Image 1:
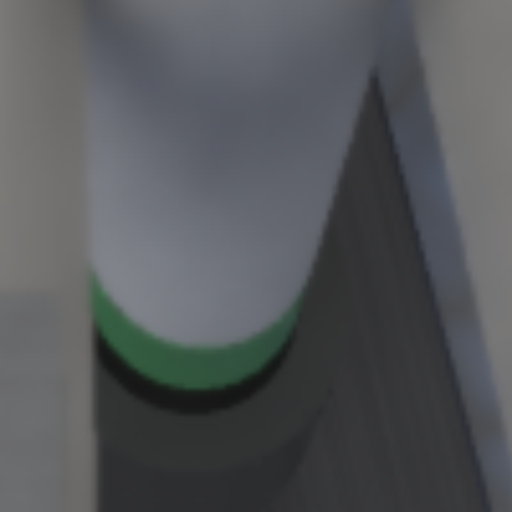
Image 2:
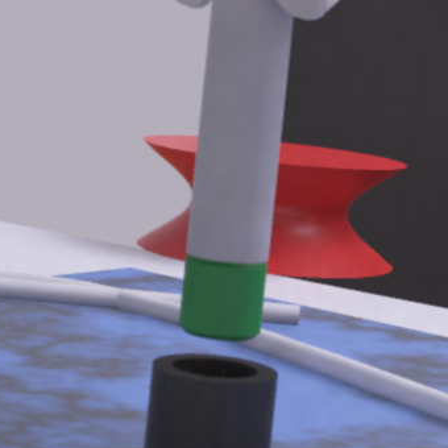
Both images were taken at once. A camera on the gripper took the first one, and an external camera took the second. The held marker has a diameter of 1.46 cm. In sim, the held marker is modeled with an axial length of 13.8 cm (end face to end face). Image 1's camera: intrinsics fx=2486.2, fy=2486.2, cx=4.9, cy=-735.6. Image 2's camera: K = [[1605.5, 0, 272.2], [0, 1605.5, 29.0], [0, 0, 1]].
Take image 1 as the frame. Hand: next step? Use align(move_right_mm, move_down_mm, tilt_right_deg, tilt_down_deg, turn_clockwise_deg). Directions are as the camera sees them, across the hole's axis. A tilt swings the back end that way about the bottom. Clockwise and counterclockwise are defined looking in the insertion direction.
align(0.0, 0.0, 0, 0, 0)
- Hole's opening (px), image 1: (189,295)
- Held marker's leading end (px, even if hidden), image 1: (193,275)
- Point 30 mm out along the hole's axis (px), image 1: (207,180)
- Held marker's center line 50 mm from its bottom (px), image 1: (226,40)
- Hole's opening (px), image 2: (215,367)
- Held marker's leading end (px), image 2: (219,333)
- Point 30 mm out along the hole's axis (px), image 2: (233,199)
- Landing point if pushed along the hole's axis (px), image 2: (215,367)
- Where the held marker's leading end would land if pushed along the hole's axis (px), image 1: (190,295)
